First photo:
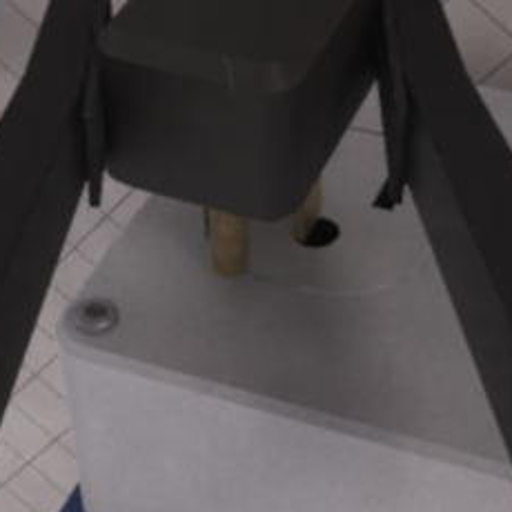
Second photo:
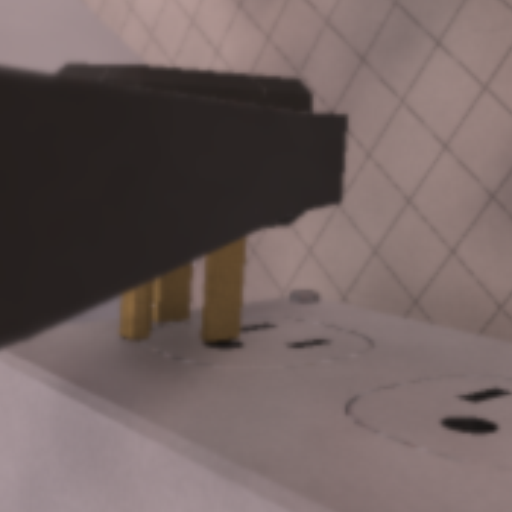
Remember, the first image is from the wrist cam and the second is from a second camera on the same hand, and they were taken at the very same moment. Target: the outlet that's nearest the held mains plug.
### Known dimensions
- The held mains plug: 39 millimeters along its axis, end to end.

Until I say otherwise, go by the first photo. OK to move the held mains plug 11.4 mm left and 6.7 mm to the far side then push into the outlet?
No. That move goes the wrong way. Swing the held mains plug's back end 3° left, pivoting on its leading end. Shift the held mains plug 11.4 mm right and 6.7 mm to the far side. Then guide it straight in.
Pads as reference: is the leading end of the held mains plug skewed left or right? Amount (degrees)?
0°
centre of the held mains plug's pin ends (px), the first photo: (247, 239)
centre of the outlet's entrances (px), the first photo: (332, 204)
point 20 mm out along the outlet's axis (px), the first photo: (327, 81)
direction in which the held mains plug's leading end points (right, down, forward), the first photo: [0.01, 0.84, 0.54]
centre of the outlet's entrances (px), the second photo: (255, 339)
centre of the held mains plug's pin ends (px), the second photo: (167, 333)
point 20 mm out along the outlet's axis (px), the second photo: (257, 206)
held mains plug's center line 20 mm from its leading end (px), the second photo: (175, 201)
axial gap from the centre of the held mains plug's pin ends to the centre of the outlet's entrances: 0.7 mm
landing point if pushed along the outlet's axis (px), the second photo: (167, 338)
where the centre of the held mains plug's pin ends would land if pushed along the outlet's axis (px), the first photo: (247, 243)
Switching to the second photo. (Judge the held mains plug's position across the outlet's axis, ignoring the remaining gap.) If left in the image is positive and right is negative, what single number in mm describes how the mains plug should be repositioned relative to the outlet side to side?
-13.2 mm
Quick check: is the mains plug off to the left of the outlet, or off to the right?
It's off to the left.
